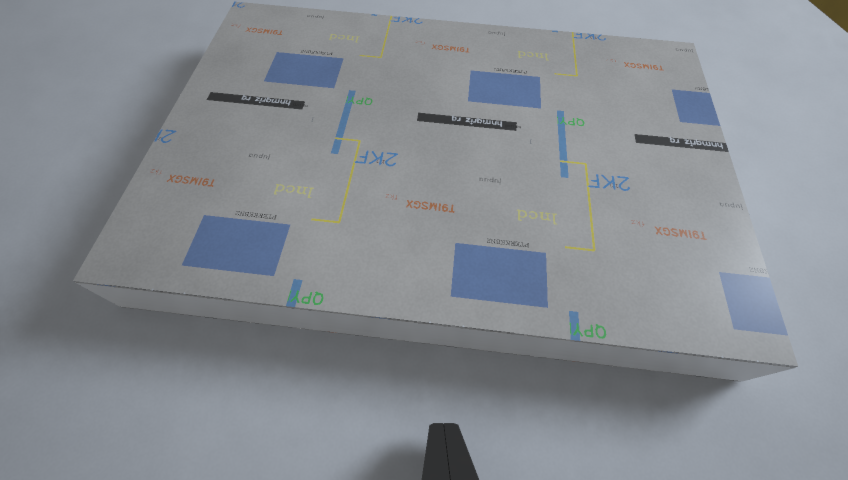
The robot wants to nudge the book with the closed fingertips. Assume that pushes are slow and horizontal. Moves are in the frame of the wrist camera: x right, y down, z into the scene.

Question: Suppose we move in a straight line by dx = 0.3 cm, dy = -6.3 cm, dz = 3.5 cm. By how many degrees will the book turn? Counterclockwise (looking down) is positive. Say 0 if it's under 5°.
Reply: 0

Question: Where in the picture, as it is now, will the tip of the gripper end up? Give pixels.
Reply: (446, 212)

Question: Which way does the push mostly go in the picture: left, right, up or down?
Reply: up

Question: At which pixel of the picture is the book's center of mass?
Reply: (443, 158)

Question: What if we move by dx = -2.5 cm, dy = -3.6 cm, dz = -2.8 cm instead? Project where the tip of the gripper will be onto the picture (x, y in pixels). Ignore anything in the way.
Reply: (329, 324)

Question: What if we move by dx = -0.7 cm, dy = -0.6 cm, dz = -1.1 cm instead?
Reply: (415, 431)

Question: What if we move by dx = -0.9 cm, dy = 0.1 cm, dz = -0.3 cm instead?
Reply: (409, 442)
